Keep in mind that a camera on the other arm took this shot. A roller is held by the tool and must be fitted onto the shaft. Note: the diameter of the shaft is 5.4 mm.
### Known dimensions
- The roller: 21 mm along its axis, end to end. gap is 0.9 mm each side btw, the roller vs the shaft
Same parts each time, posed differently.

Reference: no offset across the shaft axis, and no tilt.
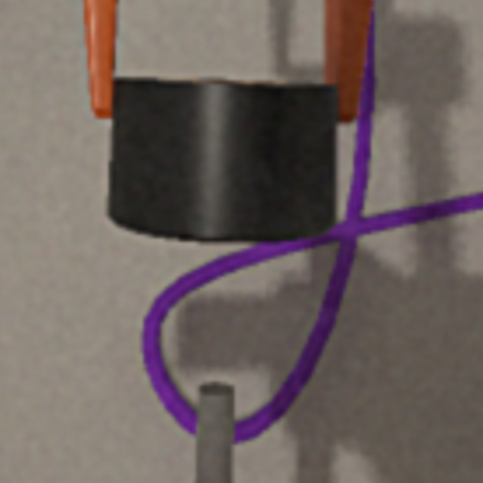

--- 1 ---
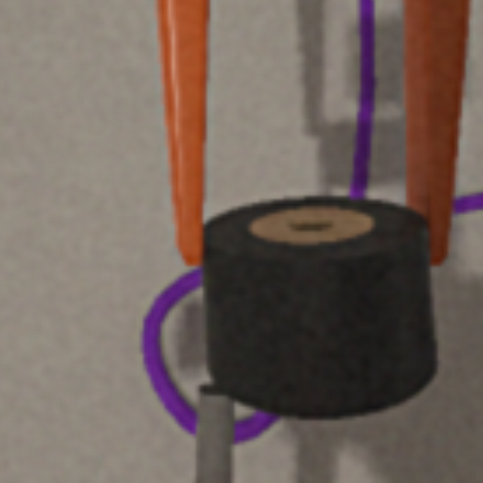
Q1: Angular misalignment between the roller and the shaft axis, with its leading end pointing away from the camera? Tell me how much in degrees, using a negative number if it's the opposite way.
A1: +5

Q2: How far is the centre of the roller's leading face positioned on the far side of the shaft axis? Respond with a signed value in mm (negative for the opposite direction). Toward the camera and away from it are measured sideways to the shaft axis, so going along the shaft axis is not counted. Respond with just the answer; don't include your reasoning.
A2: +4.6
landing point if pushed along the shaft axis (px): x=321, y=383

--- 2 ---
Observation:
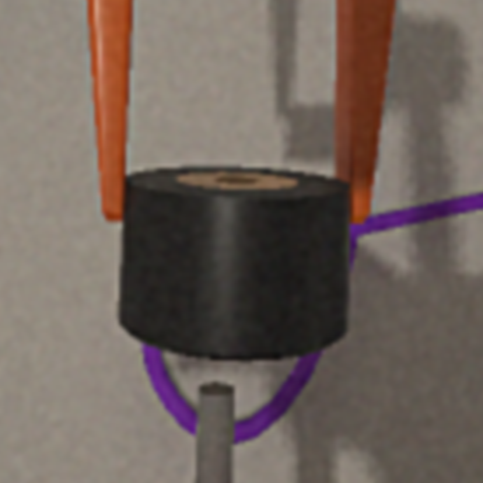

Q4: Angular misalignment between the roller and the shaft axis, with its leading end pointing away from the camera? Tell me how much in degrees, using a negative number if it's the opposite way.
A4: 0

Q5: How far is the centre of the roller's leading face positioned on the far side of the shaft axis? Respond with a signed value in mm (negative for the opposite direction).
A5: +1.6
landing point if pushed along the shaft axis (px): x=231, y=385

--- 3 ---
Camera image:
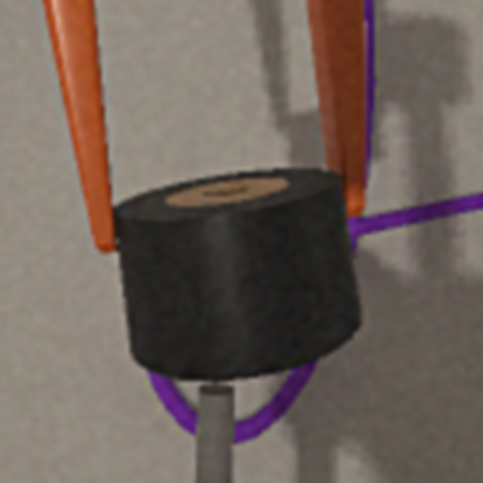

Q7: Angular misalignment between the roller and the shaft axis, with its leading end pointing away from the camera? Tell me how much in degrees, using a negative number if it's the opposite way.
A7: +2

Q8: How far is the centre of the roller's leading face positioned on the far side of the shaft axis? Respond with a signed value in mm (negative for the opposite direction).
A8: -0.1
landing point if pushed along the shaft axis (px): x=245, y=390

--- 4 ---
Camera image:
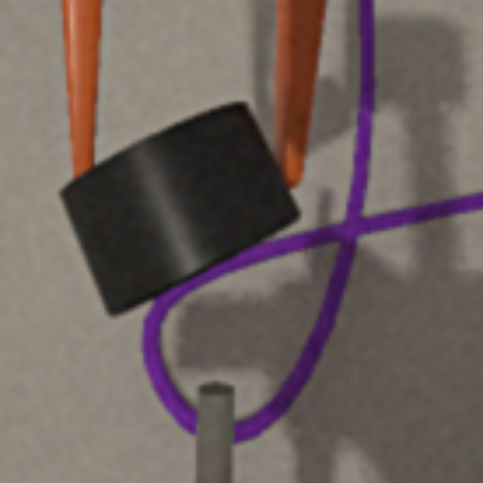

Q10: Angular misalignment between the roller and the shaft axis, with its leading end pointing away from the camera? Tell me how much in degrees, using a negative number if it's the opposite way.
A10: -11

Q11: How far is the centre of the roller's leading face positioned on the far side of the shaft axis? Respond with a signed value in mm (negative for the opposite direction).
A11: +9.8
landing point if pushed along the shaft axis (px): x=205, y=365

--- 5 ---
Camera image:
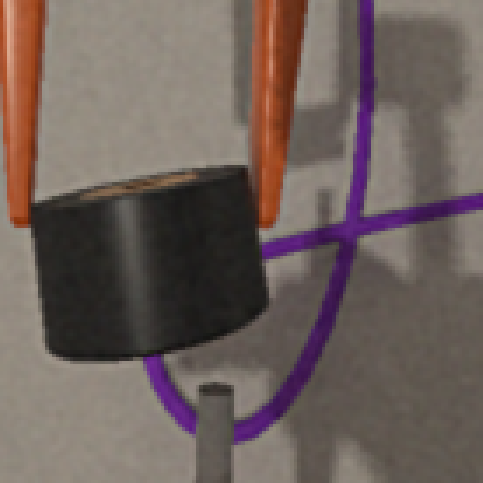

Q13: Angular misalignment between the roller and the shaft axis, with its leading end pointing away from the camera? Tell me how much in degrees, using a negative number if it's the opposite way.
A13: -3

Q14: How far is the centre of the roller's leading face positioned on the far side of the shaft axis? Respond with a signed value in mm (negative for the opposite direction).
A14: +4.3
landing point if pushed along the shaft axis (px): x=158, y=377

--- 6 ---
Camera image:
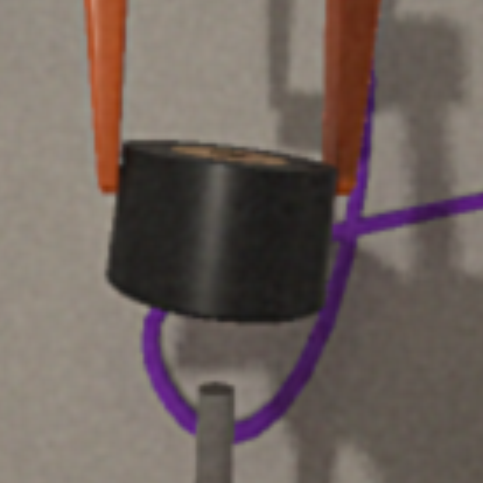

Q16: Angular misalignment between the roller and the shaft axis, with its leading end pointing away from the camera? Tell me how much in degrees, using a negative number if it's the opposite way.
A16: -1

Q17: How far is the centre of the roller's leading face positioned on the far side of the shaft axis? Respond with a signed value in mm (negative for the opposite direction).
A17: +6.6
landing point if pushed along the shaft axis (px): x=212, y=372

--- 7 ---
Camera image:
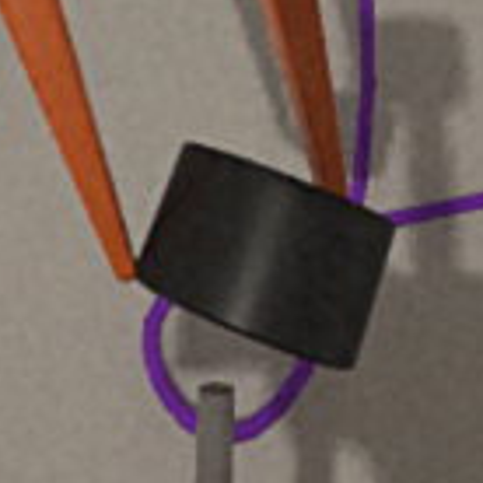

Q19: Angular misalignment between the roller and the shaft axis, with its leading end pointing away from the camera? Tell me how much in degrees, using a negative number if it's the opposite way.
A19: -11

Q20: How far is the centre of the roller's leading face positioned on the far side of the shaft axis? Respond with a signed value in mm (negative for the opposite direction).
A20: -2.2
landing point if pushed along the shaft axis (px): x=238, y=395
